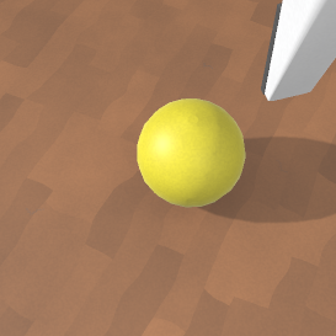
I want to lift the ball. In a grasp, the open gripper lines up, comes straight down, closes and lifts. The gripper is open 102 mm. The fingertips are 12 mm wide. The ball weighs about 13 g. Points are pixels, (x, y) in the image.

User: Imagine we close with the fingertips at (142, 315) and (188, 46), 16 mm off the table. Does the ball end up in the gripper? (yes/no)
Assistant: yes
